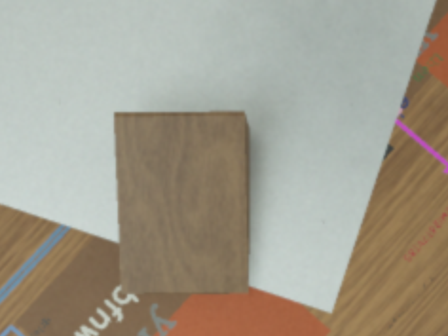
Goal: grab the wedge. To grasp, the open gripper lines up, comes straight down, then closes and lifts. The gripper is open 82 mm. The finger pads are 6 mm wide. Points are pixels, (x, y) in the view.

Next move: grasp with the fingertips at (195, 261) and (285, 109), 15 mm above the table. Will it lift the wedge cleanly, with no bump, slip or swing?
No
